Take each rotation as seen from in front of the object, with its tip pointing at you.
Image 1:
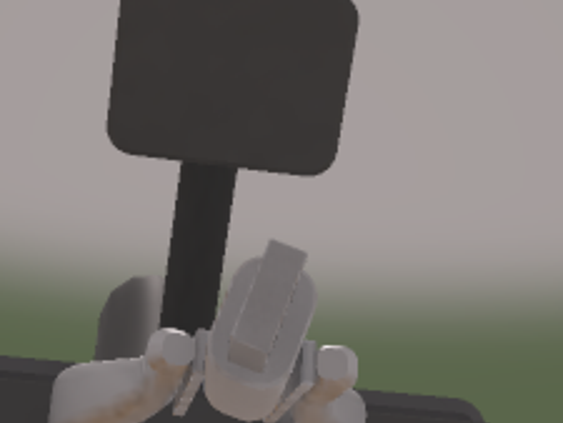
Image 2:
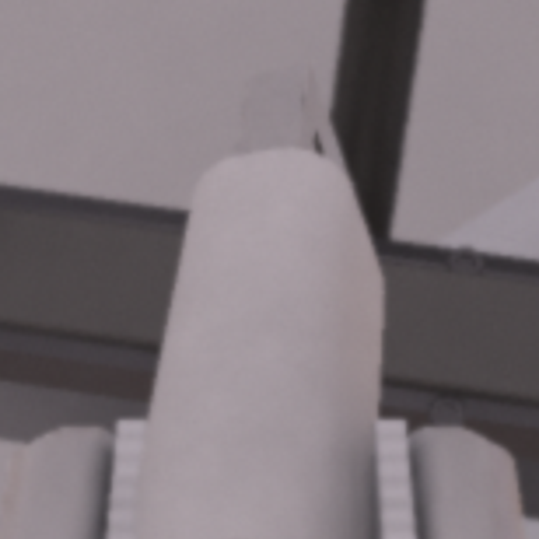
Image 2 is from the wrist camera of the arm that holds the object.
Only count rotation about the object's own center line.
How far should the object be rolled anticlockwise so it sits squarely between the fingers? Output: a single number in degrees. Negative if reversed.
17

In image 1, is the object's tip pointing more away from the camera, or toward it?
Toward
